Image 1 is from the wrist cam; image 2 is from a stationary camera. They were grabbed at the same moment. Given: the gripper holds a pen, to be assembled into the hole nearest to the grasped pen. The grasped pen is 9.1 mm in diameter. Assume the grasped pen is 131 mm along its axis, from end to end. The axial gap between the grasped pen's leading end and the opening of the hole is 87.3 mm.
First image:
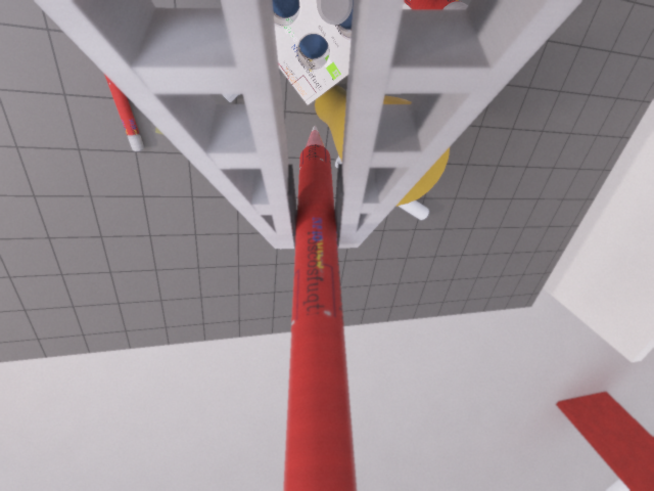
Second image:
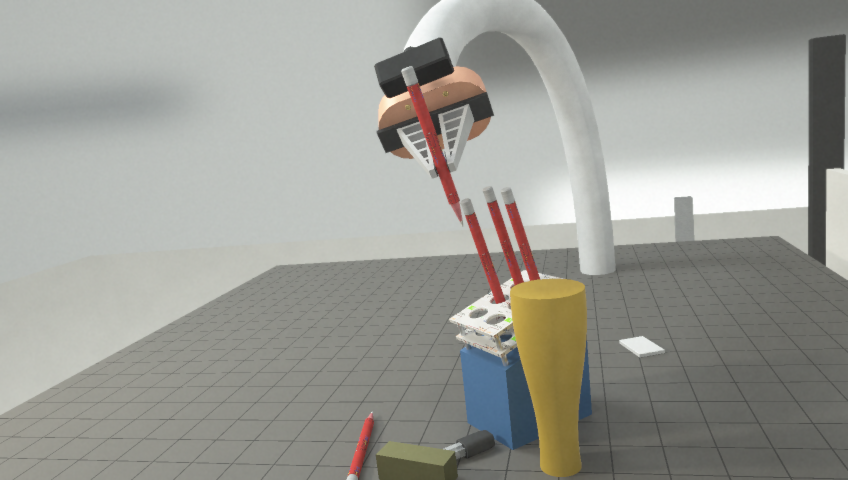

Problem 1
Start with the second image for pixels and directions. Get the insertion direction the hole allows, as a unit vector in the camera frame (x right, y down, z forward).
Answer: [0.34, 0.89, 0.31]
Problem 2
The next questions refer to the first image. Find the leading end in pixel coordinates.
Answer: [314, 126]
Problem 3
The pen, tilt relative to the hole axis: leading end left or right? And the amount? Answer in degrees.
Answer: 0°
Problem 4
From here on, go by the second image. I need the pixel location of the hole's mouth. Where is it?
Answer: [496, 318]
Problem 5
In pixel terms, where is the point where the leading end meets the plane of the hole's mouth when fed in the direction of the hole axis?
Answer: [496, 319]
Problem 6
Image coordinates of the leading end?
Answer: [463, 226]
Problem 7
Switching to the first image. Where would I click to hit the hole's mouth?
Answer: [313, 52]
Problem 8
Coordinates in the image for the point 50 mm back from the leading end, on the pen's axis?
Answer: [316, 217]
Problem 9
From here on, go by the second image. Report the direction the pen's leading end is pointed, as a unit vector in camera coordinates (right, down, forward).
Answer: [0.34, 0.89, 0.31]
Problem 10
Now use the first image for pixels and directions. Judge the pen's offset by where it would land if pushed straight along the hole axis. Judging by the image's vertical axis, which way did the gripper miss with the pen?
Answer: Down
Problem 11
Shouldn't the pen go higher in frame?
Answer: Yes
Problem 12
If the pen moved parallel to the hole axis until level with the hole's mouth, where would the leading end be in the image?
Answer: [313, 55]
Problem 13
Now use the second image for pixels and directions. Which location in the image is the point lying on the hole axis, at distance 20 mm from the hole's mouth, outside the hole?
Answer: [488, 298]
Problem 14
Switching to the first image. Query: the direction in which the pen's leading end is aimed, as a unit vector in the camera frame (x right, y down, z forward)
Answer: [-0.03, -0.69, 0.73]
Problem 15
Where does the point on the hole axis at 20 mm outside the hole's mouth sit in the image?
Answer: [314, 64]
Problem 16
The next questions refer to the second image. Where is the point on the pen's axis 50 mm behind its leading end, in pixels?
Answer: [442, 169]
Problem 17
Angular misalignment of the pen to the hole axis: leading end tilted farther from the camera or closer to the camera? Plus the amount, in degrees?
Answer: 0°
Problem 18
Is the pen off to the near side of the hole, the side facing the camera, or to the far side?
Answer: near
